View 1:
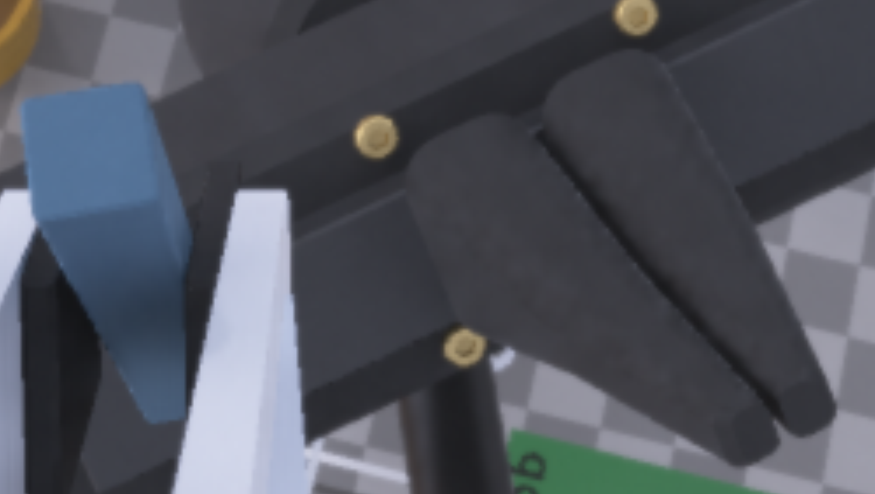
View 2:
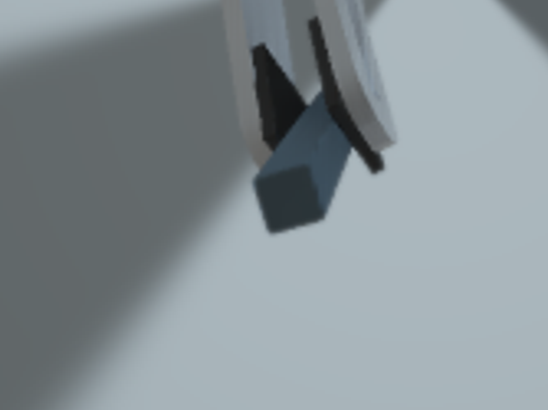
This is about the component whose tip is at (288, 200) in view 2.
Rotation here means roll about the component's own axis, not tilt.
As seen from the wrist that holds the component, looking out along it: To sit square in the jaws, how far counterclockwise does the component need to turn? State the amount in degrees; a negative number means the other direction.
-10

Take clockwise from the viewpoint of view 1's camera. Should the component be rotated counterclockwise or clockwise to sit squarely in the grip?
Clockwise

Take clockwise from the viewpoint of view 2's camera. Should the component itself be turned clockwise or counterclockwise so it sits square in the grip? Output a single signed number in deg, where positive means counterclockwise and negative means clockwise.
10
